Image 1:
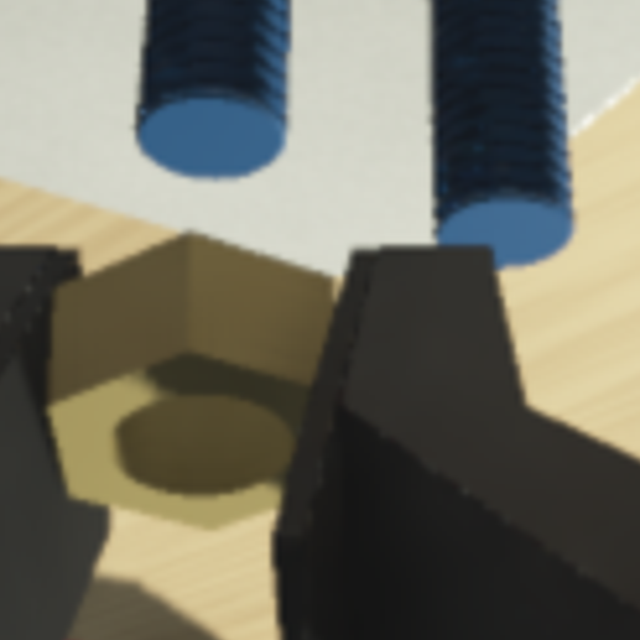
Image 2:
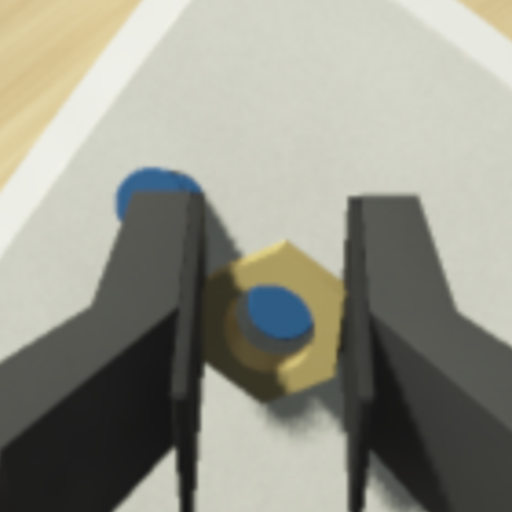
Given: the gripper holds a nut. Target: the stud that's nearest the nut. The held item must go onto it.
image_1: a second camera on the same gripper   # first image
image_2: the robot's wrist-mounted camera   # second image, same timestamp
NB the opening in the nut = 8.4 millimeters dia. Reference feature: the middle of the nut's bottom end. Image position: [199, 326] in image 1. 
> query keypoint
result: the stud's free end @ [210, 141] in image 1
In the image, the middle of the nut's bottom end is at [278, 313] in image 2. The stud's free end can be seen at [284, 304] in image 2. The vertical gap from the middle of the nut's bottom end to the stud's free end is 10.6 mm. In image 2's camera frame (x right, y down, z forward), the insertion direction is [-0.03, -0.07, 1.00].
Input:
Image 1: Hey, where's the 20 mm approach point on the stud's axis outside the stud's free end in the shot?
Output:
[193, 512]

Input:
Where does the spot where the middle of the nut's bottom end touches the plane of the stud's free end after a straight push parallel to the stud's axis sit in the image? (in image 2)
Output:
[284, 305]

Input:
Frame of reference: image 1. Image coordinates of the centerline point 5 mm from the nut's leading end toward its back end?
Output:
[200, 414]

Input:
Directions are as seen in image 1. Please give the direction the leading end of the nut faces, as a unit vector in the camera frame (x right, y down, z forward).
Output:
[-0.13, -0.78, 0.61]

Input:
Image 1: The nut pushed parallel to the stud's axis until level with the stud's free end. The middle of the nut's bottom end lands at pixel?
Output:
[209, 140]

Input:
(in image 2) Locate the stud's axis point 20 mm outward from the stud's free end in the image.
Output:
[272, 320]

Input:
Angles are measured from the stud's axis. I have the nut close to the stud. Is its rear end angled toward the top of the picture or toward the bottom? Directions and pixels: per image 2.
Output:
Bottom

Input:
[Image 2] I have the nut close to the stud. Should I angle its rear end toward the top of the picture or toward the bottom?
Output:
Top

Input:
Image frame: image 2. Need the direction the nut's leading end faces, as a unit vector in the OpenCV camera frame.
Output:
[0.04, -0.20, 0.98]

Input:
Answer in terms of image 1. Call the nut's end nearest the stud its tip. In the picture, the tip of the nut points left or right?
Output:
left

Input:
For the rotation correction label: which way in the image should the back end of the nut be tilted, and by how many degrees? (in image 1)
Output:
Left, 2°

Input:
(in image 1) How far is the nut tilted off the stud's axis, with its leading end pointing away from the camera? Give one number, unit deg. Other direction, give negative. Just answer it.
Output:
8
